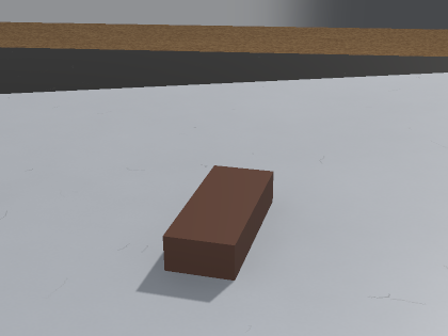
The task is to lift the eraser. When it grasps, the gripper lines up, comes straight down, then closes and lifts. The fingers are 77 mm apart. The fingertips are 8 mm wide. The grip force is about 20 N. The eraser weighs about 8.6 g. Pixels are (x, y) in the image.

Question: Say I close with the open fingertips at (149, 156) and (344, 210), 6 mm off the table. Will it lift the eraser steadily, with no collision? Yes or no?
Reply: No
